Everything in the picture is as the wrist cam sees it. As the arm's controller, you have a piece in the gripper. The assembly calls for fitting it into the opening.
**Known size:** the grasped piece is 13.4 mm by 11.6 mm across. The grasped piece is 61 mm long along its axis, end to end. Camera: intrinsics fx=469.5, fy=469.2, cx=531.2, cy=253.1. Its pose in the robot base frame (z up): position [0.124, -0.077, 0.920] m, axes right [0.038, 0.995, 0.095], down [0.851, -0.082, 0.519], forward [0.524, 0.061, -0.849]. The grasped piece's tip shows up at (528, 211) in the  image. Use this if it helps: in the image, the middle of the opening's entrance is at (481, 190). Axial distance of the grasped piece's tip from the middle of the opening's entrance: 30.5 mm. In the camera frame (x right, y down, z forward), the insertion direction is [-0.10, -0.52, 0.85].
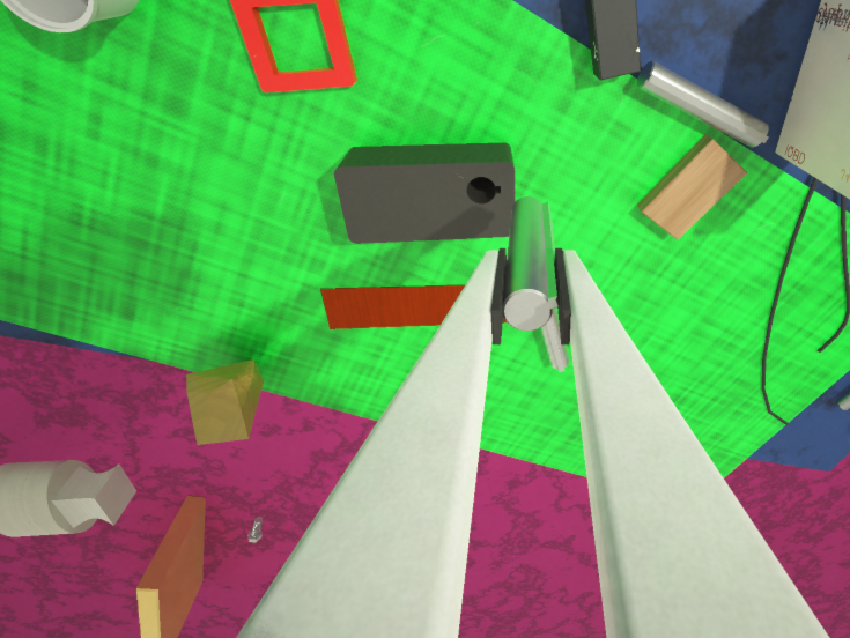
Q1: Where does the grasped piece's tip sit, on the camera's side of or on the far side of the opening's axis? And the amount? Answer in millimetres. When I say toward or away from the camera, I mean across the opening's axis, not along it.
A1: 3.8 mm to the camera's side
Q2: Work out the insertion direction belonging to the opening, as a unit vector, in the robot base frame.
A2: [0.00, 0.00, -1.00]
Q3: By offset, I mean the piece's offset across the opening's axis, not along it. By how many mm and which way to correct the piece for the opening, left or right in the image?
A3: 16.4 mm left
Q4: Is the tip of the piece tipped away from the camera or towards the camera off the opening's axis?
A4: away
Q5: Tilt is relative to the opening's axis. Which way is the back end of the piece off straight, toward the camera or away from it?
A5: Toward the camera, by 4.9°.
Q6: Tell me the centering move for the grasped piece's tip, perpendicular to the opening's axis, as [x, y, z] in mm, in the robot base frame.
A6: [4.2, -16.3, 0.0]
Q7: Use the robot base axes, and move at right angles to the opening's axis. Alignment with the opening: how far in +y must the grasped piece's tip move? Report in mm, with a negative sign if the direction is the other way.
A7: -16.3
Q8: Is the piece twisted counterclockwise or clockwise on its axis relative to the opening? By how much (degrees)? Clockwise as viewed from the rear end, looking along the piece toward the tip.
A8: 18.7° counterclockwise
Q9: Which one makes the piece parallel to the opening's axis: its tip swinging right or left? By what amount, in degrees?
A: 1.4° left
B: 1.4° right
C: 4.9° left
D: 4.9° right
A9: C
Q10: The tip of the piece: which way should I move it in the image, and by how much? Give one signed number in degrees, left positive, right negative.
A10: 4.9°
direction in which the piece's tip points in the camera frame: [0.00, -0.45, 0.89]
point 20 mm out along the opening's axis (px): (481, 212)
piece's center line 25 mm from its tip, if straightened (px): (535, 248)
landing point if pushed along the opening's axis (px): (521, 177)
